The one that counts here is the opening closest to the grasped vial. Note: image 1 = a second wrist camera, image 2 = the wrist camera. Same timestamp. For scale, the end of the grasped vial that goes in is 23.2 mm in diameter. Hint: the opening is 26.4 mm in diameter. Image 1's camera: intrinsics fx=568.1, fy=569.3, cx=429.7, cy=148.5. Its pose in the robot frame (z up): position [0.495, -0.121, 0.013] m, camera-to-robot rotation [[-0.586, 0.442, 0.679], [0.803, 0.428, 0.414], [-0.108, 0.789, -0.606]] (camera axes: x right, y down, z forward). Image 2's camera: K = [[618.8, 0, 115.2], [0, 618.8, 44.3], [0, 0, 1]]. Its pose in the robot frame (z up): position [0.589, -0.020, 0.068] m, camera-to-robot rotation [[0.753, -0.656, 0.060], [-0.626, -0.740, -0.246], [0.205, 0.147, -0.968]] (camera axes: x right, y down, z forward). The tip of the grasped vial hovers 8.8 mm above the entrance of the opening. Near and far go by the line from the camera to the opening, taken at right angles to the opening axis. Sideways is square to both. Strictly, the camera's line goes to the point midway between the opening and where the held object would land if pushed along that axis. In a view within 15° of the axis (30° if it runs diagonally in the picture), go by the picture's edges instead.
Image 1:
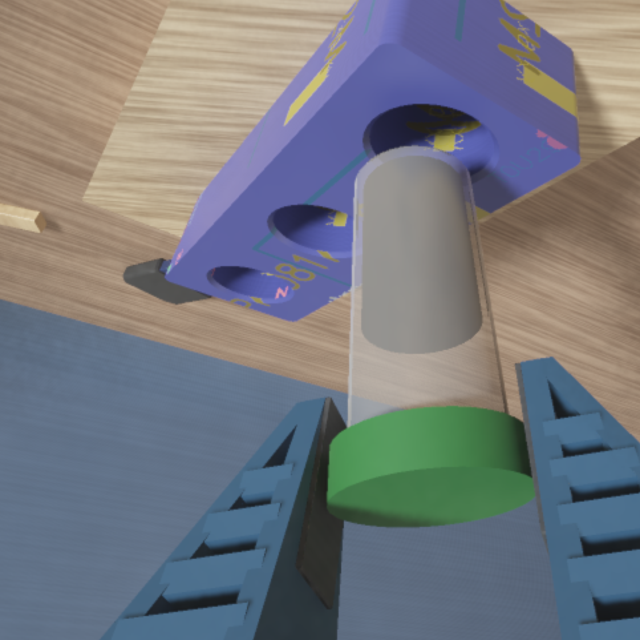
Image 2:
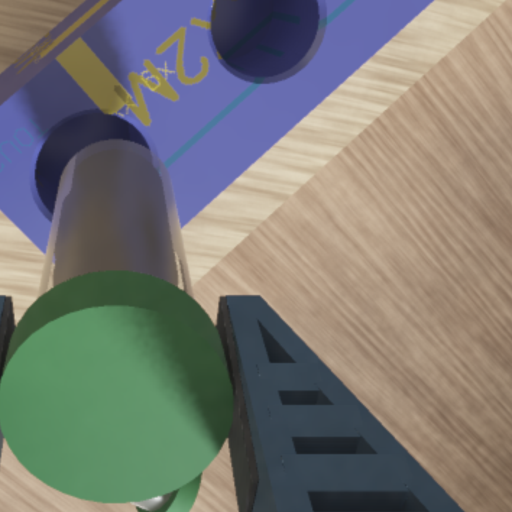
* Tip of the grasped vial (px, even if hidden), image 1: x=412, y=183
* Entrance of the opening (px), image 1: x=430, y=150
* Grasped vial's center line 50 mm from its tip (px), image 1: x=430, y=454
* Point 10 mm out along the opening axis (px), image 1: x=425, y=190
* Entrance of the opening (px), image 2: x=95, y=173
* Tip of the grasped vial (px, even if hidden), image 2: x=115, y=190
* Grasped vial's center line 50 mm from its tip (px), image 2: x=115, y=373
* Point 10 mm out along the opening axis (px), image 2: x=104, y=190
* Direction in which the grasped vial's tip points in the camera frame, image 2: [0.00, -0.23, 0.97]
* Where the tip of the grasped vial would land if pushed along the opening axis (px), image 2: x=107, y=175
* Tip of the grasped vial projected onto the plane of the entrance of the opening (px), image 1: x=418, y=149

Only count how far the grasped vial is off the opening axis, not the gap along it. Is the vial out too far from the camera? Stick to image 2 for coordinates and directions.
Yes

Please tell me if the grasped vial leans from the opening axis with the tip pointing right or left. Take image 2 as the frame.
Right

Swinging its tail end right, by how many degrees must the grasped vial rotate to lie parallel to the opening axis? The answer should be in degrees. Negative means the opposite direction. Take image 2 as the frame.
13

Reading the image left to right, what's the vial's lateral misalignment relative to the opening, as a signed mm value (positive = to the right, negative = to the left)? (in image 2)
+2 mm

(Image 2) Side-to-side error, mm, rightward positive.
2 mm
